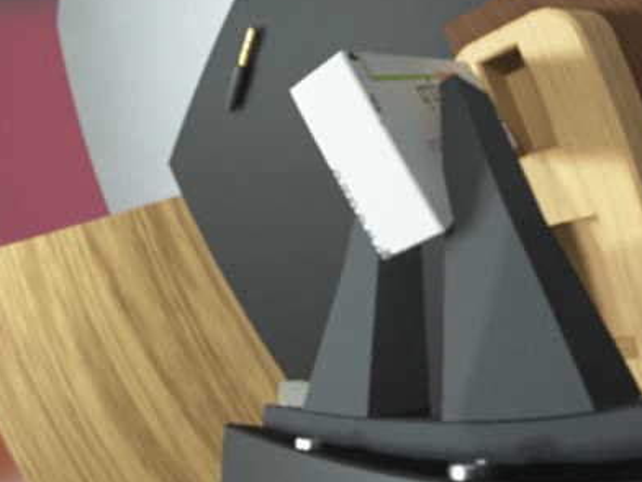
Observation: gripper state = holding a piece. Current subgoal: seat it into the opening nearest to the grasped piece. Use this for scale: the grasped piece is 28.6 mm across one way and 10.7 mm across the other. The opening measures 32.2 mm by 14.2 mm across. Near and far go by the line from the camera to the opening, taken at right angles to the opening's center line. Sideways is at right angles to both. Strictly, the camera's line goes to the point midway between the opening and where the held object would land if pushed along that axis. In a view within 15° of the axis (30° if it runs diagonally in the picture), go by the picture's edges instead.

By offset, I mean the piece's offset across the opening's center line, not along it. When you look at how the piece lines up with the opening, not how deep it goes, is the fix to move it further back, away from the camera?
No

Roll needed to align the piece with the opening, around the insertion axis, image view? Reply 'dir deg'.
cw 9

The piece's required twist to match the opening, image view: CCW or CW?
CW

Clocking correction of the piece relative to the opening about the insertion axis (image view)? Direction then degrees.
CW 9 deg

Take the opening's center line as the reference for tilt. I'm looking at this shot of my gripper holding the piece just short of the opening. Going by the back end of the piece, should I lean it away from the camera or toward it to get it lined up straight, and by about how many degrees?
Away from the camera, 18°

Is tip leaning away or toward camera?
away

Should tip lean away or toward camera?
toward
